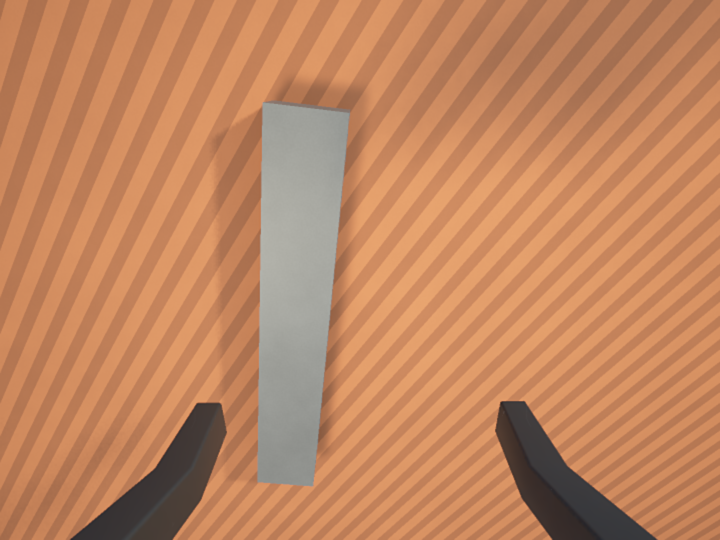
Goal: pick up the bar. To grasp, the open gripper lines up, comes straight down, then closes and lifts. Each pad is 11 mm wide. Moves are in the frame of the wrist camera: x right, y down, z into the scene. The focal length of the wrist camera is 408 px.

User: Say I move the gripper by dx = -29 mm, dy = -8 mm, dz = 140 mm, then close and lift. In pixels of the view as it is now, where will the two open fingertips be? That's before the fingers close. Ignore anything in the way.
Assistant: (254, 320) and (372, 320)

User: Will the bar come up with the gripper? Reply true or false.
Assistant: true

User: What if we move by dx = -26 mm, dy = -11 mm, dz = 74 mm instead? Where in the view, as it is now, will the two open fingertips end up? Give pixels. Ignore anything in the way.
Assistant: (222, 332) and (383, 331)

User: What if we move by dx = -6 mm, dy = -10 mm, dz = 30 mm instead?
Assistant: (235, 357) and (448, 356)

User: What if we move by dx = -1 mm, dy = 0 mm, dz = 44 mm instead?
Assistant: (261, 375) and (455, 374)
